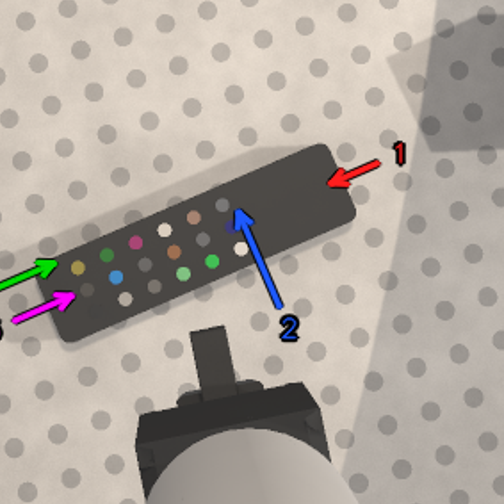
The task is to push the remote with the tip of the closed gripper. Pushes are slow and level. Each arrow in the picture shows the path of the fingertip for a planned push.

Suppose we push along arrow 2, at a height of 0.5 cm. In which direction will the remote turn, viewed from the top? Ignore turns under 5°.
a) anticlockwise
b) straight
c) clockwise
a
